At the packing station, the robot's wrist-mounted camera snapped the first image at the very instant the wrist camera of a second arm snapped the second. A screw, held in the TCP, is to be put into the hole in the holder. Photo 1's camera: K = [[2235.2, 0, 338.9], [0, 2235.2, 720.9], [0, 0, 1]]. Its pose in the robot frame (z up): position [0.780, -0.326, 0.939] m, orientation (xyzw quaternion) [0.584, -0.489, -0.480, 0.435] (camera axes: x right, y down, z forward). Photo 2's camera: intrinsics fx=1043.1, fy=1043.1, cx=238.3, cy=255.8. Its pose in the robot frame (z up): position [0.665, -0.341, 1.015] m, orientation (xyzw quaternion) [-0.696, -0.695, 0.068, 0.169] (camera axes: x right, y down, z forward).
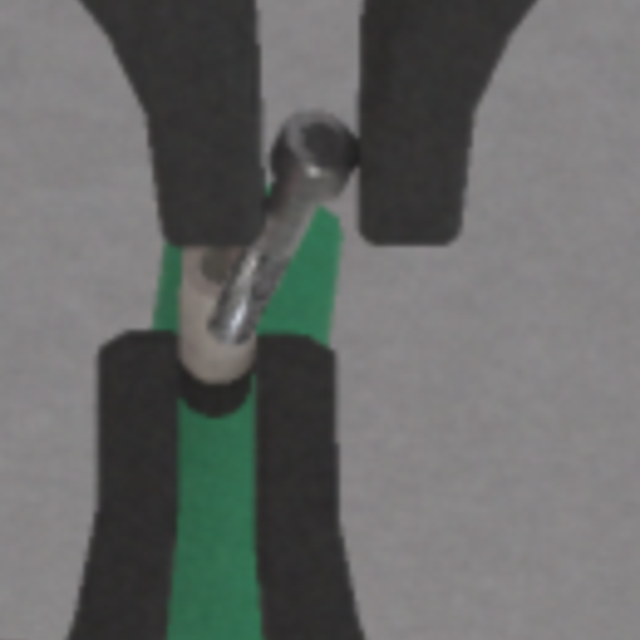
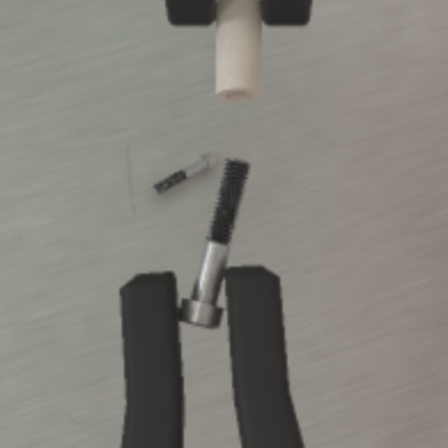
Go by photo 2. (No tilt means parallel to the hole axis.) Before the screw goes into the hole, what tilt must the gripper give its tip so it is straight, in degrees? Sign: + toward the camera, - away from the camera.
-6°
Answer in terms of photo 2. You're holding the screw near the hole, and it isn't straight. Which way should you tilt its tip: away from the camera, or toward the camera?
away
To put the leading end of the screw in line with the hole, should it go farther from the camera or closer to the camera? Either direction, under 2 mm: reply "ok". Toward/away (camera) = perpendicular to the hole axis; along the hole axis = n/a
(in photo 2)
farther
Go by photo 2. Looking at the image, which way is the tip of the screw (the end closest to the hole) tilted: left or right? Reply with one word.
right
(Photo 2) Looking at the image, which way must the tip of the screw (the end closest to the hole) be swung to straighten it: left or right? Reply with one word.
left
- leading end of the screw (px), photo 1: (229, 327)
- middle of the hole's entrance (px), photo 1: (222, 264)
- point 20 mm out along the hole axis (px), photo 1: (231, 138)
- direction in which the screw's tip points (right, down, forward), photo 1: [-0.32, 0.41, 0.85]
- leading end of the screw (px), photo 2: (238, 161)
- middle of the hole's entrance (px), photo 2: (238, 95)
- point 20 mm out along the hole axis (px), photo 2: (238, 218)
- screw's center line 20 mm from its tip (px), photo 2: (205, 295)
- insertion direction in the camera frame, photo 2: [0.00, -0.99, 0.16]
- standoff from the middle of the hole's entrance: 1.45 cm
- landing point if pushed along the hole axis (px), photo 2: (238, 65)
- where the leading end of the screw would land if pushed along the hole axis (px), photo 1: (222, 408)
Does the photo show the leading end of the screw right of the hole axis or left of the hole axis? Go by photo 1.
right
